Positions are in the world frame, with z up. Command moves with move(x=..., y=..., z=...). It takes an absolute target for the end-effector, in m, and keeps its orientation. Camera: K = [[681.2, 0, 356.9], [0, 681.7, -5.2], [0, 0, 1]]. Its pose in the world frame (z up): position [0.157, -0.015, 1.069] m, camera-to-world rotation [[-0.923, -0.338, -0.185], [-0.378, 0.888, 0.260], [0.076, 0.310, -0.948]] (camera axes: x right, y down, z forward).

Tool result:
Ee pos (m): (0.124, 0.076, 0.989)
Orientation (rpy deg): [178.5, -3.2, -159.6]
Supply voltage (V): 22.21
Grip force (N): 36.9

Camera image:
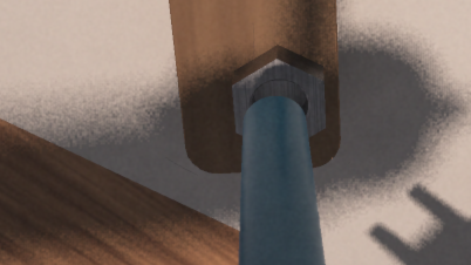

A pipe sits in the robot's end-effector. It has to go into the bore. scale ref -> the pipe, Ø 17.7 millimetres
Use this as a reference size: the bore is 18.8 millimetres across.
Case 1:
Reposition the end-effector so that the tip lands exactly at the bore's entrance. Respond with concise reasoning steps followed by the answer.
Now at (0.124, 0.076, 0.989)
Move by (-0.004, 0.010, -0.030)
x: 0.124 - 0.004 = 0.120
y: 0.076 + 0.010 = 0.086
z: 0.989 - 0.030 = 0.959
Answer: move(x=0.120, y=0.086, z=0.959)
